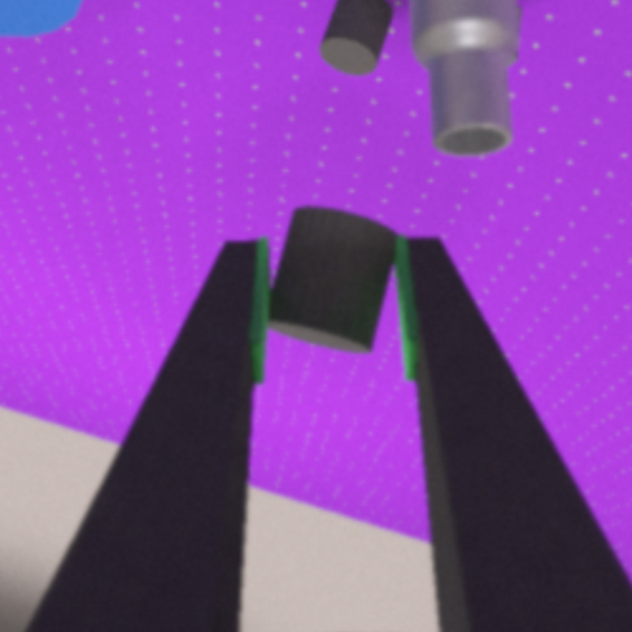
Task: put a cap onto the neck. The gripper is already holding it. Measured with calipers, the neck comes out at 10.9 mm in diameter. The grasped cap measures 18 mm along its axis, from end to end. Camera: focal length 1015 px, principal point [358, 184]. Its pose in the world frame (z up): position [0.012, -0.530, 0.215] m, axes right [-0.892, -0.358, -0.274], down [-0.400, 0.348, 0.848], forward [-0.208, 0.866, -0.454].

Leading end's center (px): [346, 224]
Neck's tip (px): [472, 141]
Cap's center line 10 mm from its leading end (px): [329, 288]
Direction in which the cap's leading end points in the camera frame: [0.25, -0.93, 0.28]
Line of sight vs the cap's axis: 76°
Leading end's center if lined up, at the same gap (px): [475, 176]
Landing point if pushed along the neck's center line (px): [345, 193]

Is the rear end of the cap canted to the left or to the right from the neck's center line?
Left

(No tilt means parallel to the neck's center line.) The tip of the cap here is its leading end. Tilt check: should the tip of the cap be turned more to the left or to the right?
left

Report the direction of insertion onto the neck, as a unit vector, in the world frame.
[0.32, 0.00, -0.95]

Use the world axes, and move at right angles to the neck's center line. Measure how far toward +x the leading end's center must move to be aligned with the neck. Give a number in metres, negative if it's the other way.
-0.009

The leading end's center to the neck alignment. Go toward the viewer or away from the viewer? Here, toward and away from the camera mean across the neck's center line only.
Toward

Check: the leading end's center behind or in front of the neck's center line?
Behind

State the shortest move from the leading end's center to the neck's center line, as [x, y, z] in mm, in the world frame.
[-9.0, -23.6, -3.1]

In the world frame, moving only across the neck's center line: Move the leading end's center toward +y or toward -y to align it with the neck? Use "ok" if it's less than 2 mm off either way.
-y

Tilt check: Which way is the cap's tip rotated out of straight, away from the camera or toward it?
The tip is rotated 4° toward the camera.

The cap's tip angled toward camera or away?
toward
